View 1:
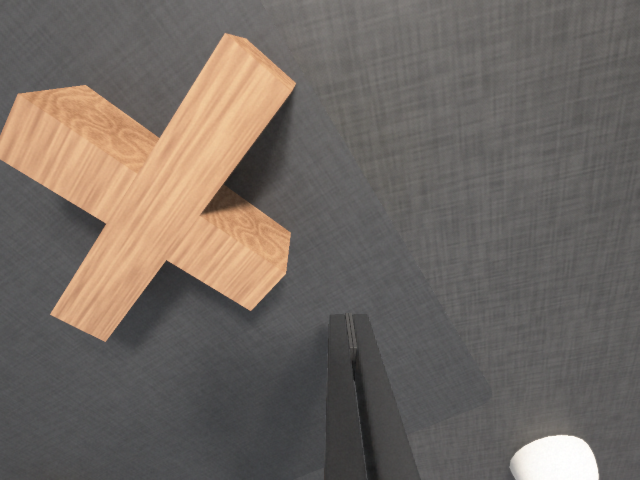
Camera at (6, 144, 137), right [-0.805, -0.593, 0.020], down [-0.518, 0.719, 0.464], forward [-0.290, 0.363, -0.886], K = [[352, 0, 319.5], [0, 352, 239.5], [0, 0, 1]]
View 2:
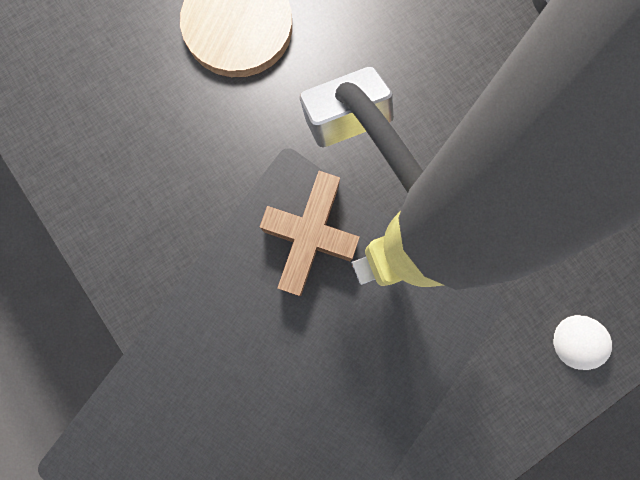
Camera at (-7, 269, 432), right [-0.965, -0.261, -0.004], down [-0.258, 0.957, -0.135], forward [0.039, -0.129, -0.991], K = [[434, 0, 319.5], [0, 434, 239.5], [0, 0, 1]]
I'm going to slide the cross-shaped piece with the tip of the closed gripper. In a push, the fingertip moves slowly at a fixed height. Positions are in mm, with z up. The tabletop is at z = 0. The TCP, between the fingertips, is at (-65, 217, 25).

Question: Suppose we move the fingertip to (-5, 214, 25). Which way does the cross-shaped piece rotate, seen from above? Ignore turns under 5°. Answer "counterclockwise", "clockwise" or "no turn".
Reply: no turn
